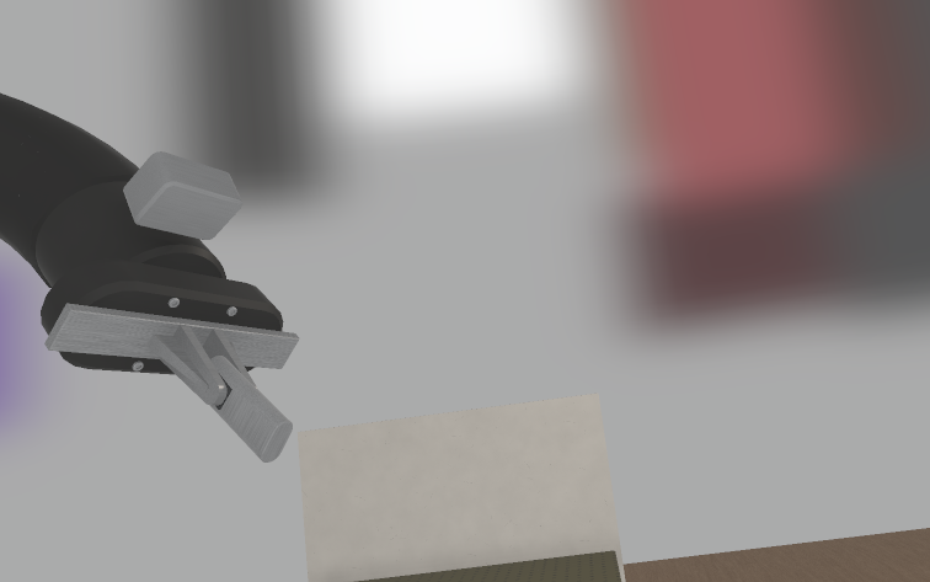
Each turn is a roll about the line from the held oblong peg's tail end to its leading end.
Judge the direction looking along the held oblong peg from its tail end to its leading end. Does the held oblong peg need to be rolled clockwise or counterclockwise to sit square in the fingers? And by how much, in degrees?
0 deg
